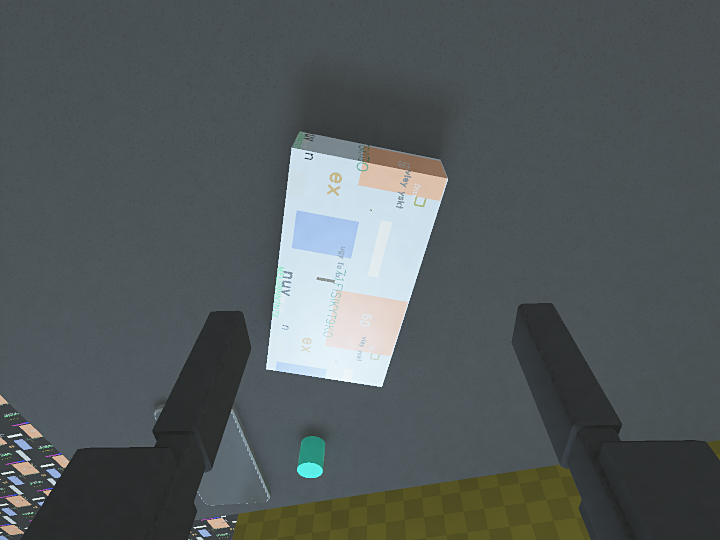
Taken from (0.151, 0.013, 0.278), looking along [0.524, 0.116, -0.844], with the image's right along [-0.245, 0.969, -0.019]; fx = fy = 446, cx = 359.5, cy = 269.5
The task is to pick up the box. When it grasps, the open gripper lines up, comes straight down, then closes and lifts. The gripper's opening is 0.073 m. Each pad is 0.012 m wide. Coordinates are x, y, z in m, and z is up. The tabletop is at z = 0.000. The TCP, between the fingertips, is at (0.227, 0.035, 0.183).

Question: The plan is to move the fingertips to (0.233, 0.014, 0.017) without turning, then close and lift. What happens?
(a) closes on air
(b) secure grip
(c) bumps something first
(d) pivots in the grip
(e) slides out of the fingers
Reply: e

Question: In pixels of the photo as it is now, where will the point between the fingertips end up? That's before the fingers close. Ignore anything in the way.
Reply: (336, 147)
